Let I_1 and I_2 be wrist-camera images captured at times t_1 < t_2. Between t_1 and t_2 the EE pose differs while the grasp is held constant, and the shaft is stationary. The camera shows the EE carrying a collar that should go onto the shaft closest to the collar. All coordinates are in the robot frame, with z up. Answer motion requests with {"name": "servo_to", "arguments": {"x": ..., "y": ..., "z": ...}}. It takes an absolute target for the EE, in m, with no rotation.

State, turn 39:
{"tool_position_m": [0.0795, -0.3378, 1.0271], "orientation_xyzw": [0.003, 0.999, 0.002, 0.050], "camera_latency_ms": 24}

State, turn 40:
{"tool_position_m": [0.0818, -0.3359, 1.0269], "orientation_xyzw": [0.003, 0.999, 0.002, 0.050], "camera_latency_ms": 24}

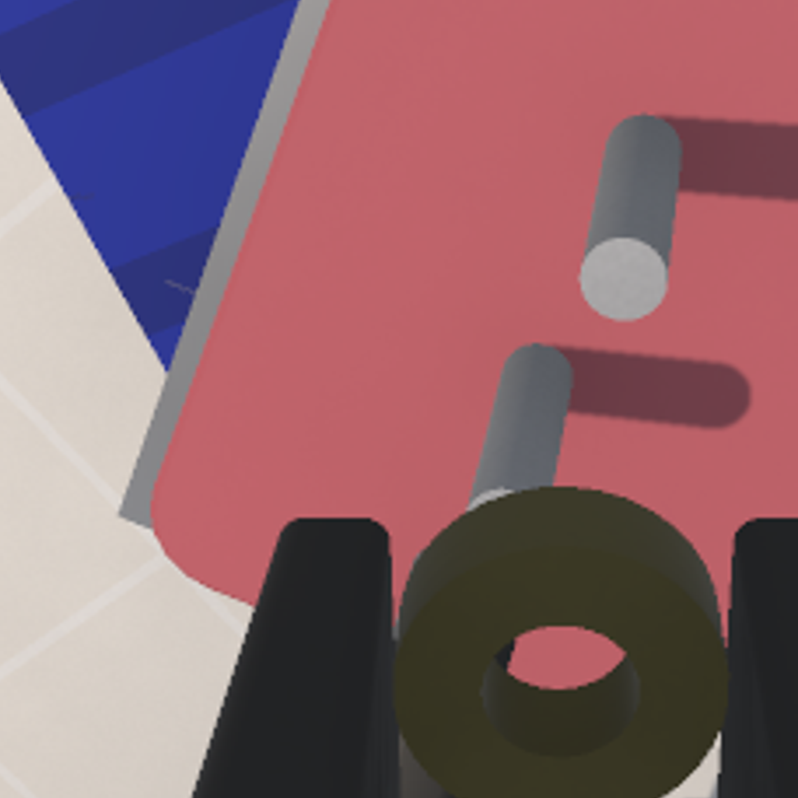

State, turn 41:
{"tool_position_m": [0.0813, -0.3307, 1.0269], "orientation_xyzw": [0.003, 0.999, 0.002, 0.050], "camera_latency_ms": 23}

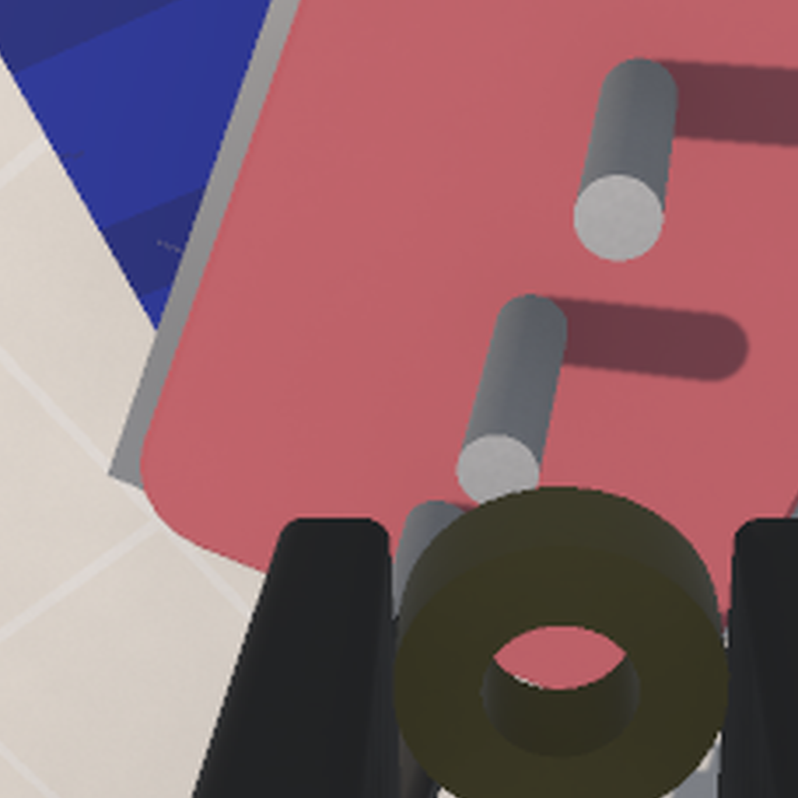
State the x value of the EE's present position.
0.0813
